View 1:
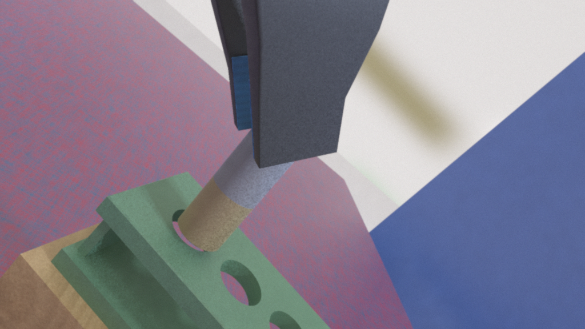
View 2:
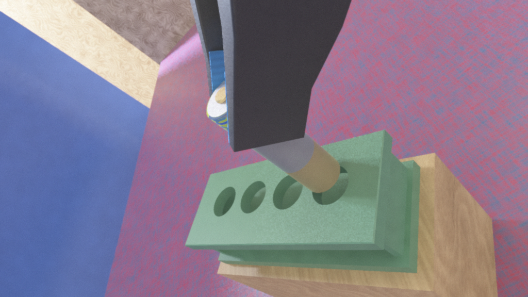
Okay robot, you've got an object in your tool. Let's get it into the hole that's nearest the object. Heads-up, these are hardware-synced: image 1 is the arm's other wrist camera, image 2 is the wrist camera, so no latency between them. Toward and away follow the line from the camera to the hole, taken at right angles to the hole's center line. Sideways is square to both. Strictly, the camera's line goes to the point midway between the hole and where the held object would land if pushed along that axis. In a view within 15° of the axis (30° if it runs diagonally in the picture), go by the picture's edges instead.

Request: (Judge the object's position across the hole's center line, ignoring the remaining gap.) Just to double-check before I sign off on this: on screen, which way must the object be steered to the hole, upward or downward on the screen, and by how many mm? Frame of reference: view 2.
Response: Downward, 1.4 mm

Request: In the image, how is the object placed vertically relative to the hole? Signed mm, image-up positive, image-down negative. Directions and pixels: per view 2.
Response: +1.4 mm

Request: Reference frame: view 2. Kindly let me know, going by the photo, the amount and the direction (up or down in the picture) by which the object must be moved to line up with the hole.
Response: Down, 1.4 mm

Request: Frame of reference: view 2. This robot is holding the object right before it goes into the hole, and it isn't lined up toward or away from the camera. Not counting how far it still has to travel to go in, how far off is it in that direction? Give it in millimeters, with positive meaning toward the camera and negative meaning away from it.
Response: -3.5 mm

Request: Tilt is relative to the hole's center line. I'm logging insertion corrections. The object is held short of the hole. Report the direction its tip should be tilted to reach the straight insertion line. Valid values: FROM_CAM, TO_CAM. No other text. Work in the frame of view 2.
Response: TO_CAM

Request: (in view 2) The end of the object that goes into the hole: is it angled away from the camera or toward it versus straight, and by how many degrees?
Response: Away from the camera, 6°

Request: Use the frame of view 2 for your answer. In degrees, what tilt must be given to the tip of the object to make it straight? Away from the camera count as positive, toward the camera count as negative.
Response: -6°
